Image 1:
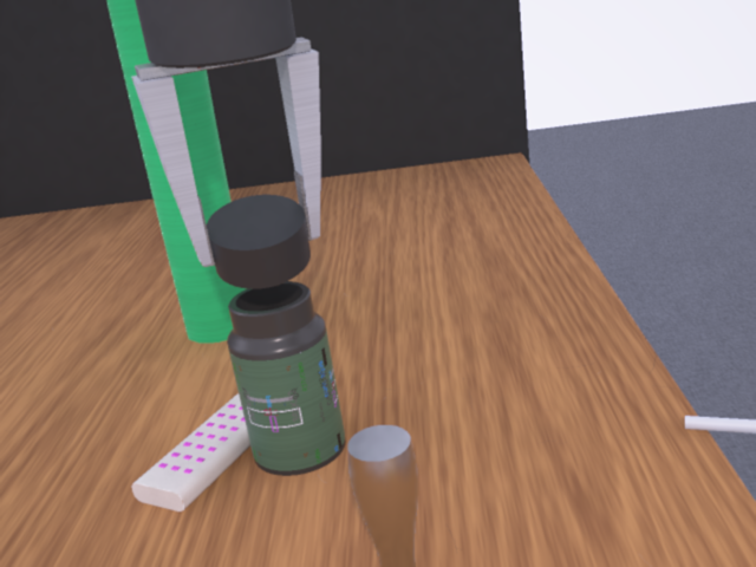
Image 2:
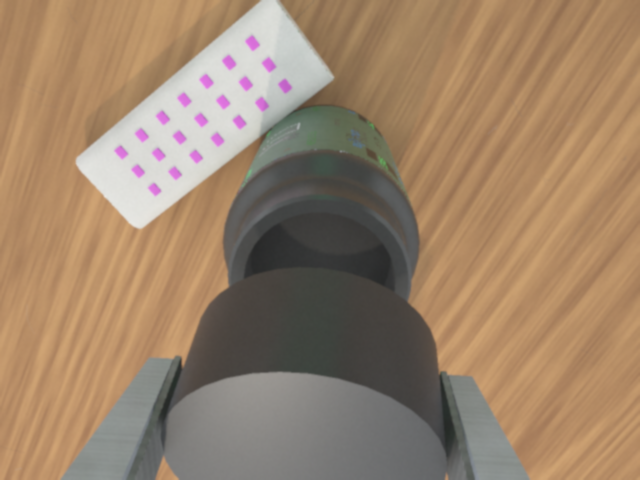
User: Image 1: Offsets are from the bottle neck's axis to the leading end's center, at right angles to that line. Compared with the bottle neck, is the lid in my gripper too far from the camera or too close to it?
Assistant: It's too close to the camera.

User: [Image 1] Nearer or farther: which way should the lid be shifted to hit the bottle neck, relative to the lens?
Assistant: Farther

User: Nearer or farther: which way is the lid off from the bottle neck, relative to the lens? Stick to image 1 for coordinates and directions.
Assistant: Nearer

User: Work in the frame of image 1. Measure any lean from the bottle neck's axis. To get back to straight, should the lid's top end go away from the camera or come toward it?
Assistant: Away

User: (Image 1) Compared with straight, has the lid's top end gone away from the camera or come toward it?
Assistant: Toward

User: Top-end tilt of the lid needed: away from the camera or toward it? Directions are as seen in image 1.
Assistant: The top end needs tilting 16° away from the camera.

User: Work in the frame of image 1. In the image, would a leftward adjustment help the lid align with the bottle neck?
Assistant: Yes

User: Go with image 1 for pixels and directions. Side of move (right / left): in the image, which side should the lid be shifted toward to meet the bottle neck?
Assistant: Left

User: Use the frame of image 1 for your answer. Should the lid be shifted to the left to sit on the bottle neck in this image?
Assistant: Yes
